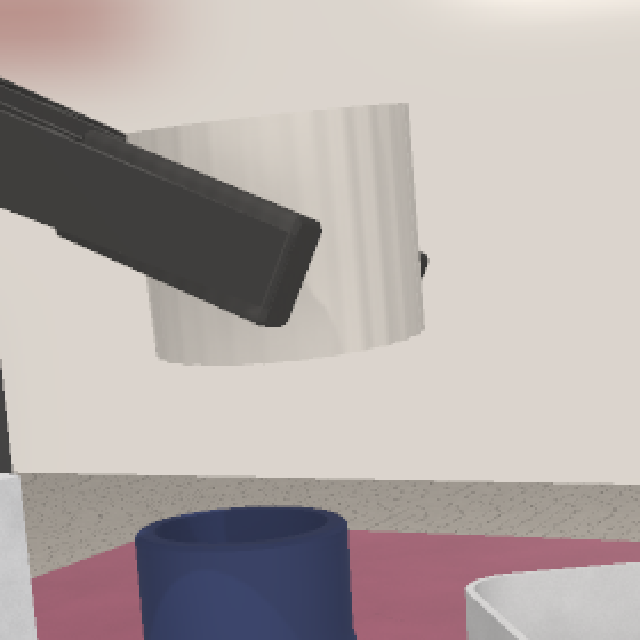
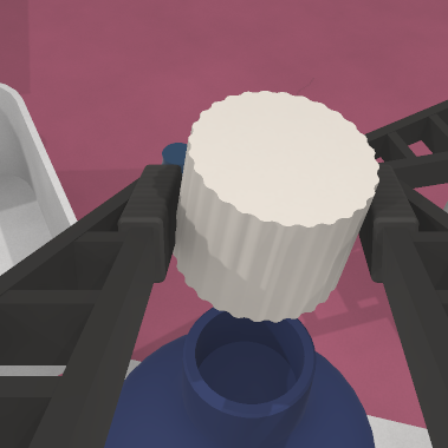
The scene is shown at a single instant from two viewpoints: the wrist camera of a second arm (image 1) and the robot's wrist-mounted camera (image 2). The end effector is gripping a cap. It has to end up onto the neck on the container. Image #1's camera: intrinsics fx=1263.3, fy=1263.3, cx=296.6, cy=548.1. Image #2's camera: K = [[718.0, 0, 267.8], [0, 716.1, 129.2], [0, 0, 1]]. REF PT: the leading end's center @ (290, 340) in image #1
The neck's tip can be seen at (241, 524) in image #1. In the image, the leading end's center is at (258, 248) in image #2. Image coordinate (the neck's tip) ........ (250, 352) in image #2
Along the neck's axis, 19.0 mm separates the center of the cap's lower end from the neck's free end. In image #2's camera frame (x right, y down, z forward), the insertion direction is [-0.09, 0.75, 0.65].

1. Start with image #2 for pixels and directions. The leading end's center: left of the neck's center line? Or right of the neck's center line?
Left
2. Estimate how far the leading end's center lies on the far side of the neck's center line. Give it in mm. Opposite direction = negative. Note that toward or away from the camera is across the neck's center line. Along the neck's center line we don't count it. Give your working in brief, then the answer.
Image #2: leading end at (258, 248), neck at (250, 352)
Image #1: leading end at (290, 340), neck at (241, 524)
Let g be the gap along the axis, d the offset away from image #2's camera, and s the offset to the right in image #2
s ≈ -0.8 mm
In image #2 it looks 15.8 mm out along the axis: 0.53 g + 0.85 d + 0.01 s = 15.8
In image #1 it looks 18.2 mm out along the axis: 0.98 g - 0.09 d - 0.16 s = 18.2
Solving: g = 19.1 mm, d = 6.7 mm
=> 6.7
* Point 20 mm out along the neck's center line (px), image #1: (227, 333)
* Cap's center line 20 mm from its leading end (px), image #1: (268, 132)
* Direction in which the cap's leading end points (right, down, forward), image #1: [0.10, 0.95, 0.30]
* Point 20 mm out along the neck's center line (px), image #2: (259, 279)
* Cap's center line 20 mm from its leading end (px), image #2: (283, 158)
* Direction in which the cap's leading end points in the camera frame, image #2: [-0.19, 0.74, 0.65]
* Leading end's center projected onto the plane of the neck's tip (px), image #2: (249, 318)
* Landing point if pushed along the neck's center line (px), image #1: (301, 525)
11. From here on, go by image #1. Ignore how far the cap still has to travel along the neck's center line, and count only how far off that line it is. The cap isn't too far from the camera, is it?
No, it isn't.
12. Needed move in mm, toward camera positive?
-2.5 mm
